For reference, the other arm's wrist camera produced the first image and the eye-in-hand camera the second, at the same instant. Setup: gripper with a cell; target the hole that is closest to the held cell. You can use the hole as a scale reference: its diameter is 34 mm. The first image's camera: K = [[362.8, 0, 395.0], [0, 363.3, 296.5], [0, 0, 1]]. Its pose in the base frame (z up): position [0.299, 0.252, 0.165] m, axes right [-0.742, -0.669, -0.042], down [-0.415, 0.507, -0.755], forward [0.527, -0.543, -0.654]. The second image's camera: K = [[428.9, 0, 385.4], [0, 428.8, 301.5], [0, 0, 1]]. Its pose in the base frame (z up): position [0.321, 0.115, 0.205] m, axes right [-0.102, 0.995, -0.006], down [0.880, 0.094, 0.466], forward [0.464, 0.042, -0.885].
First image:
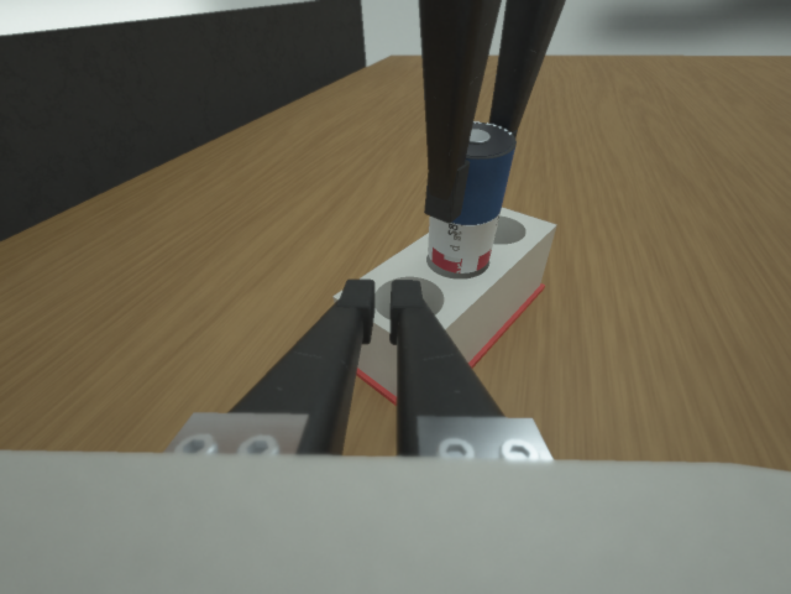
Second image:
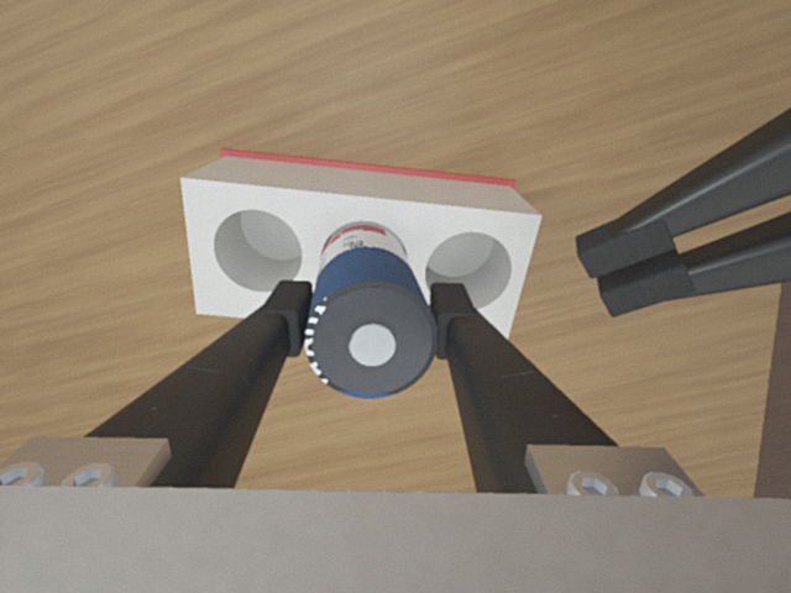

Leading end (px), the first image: (458, 252)
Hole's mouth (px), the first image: (457, 259)
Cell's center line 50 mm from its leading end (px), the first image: (471, 163)
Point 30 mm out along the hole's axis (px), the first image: (462, 209)
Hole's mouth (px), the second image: (364, 263)
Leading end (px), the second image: (363, 267)
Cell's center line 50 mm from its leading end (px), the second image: (370, 324)
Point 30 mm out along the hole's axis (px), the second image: (359, 298)
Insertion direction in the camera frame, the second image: [0.01, -0.47, 0.88]
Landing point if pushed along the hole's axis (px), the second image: (364, 262)
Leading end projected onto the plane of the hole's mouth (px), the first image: (458, 259)

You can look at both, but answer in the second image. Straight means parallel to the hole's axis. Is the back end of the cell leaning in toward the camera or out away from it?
toward

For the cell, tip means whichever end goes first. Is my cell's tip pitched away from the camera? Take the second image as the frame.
Yes.

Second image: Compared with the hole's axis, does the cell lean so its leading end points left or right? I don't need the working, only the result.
Left

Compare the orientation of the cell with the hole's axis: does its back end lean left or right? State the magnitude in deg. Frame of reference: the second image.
Right, 4°

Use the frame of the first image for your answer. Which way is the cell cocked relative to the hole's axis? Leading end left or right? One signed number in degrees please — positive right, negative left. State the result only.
-2

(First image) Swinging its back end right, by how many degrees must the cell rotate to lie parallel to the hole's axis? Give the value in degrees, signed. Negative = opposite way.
-2
